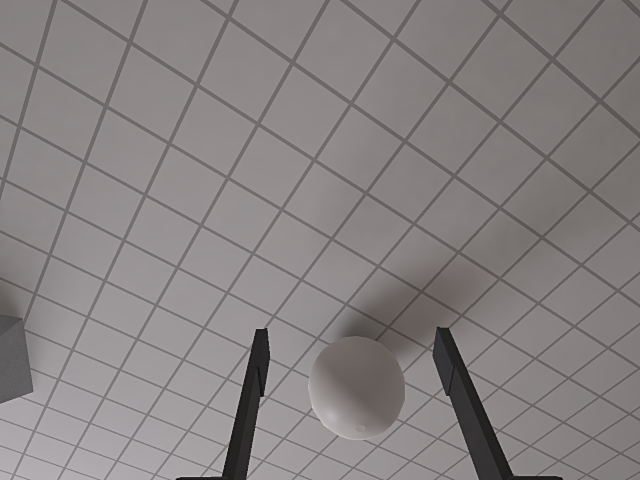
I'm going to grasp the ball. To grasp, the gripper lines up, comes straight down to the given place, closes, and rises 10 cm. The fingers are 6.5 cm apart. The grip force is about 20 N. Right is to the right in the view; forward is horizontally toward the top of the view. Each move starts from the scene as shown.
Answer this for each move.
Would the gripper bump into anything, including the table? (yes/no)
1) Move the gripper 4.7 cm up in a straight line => no
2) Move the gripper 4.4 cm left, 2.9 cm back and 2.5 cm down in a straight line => yes
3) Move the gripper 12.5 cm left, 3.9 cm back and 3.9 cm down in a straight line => yes
